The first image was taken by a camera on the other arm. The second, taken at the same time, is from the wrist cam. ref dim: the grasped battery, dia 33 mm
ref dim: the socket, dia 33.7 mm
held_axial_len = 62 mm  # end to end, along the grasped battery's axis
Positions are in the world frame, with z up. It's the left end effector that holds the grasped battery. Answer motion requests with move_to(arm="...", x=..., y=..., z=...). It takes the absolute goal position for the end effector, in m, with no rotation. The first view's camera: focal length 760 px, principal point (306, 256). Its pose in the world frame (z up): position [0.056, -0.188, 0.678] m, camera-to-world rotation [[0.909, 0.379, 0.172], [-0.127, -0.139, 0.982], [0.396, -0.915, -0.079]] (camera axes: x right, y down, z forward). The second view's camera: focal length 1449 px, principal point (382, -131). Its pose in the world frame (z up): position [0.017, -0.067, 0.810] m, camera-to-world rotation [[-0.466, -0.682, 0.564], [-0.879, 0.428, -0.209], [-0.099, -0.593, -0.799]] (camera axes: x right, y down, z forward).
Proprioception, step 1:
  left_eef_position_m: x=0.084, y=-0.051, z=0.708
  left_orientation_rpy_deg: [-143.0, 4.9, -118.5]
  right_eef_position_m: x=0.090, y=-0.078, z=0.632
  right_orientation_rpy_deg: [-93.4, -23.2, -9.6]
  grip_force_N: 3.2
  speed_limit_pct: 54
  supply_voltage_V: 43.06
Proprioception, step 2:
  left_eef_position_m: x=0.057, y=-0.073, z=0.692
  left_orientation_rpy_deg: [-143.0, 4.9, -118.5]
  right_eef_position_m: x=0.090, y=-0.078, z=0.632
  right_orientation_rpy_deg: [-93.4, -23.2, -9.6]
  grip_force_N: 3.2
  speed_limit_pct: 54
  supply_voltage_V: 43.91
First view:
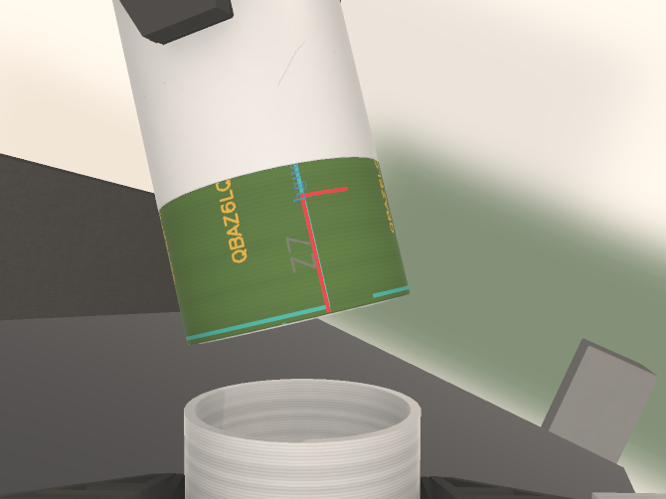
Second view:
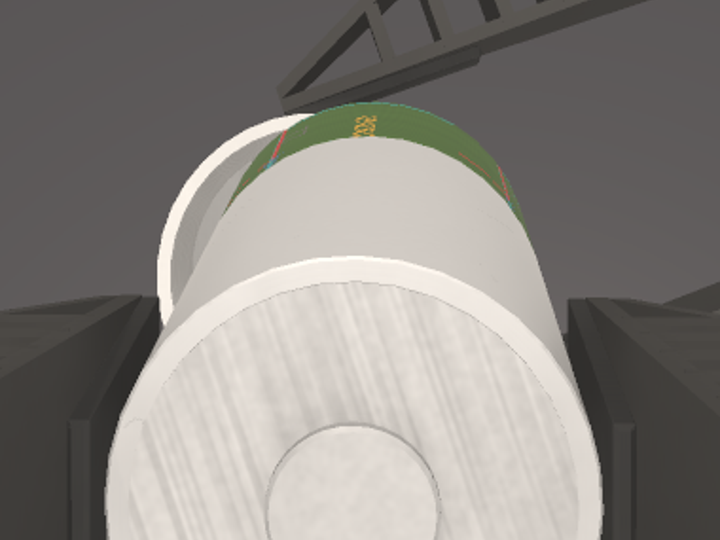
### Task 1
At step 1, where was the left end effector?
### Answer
x=0.084, y=-0.051, z=0.708
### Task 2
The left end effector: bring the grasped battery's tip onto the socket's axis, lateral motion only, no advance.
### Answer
move_to(arm="left", x=0.058, y=-0.066, z=0.692)
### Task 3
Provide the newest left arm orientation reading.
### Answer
[-143.0, 4.9, -118.5]
